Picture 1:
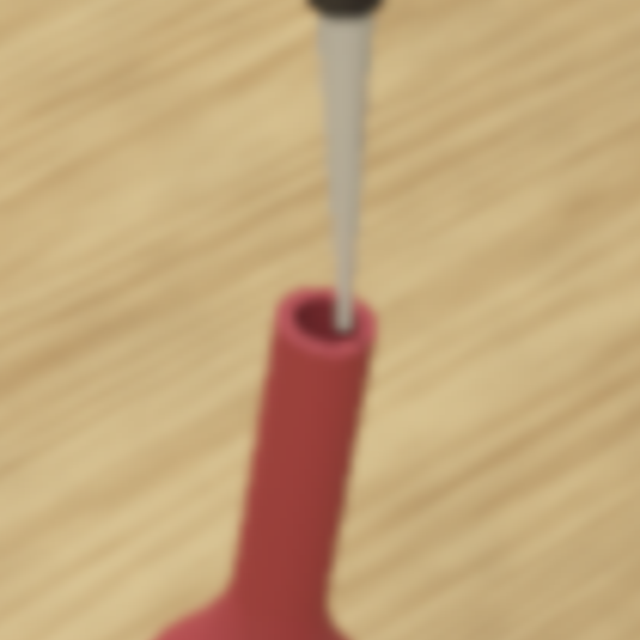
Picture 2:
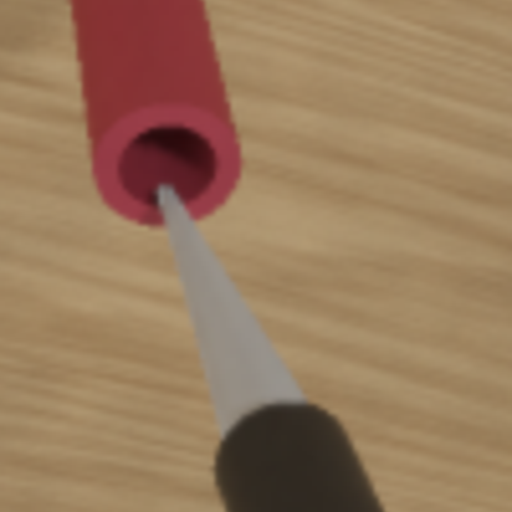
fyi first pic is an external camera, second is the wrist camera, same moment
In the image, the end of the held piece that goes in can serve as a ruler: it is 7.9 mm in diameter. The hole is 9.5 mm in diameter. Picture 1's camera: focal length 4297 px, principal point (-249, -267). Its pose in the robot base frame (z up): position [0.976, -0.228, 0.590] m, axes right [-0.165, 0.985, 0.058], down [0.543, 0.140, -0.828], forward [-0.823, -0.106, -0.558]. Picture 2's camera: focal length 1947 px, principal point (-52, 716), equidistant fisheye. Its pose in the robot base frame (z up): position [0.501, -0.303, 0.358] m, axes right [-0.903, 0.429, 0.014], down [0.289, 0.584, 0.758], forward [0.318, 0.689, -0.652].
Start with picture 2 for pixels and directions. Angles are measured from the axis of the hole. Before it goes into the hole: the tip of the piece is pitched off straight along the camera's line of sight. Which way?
Away from the lens
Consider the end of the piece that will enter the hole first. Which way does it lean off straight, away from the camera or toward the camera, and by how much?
Away from the camera, 10°
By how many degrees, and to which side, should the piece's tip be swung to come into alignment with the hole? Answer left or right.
6 degrees, right
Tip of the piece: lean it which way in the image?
Right
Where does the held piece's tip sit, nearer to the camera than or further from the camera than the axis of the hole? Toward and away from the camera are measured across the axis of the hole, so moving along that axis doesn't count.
Further
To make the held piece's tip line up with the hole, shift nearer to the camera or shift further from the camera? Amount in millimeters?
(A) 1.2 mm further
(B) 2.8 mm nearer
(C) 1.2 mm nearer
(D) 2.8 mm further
B
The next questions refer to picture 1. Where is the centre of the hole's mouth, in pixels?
(326, 319)
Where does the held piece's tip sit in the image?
(345, 327)
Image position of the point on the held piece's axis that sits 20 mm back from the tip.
(345, 200)
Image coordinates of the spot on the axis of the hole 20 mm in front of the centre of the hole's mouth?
(346, 207)
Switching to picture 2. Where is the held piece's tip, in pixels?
(165, 193)
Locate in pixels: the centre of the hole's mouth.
(167, 167)
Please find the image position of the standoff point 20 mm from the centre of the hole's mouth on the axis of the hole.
(190, 291)
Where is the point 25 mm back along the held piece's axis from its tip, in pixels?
(216, 308)
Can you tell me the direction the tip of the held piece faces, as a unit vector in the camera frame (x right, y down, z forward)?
[-0.08, -0.62, 0.78]
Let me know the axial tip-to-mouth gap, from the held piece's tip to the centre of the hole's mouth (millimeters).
0.3 mm
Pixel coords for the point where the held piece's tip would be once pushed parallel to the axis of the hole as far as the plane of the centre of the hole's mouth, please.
(165, 191)
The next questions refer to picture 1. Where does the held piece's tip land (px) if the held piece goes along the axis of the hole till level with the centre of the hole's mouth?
(344, 328)
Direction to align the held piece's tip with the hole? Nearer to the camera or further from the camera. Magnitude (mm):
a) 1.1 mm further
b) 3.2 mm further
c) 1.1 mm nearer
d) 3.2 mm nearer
a
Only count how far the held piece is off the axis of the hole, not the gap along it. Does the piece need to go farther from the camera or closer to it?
Farther from the camera, by 1.1 mm.
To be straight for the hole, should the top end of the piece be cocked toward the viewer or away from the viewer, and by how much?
Toward the viewer, 8°
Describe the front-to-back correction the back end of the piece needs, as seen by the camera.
Leaning toward the camera
